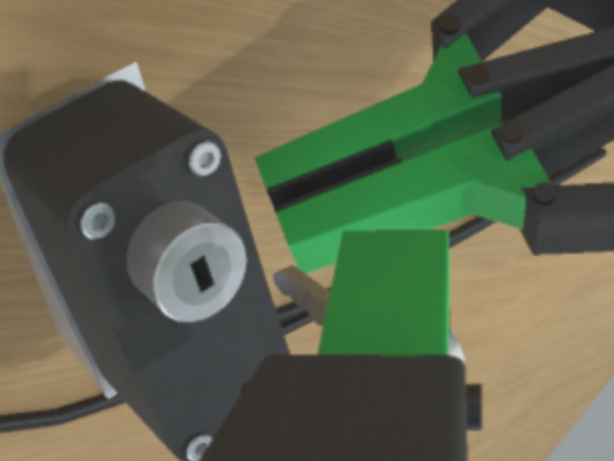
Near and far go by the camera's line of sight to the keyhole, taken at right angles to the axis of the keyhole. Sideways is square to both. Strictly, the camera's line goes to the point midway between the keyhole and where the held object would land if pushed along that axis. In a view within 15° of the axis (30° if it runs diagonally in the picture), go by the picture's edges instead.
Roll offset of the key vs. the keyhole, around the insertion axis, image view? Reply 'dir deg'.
cw 8.4
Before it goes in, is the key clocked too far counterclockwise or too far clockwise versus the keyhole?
clockwise
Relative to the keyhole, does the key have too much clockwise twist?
Yes.
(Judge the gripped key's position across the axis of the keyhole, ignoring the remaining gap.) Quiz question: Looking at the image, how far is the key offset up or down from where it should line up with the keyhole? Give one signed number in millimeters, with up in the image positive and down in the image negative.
+8.3 mm
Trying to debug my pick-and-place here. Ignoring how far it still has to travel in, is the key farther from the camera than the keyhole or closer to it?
Farther
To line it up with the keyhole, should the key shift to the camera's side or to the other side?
the camera's side
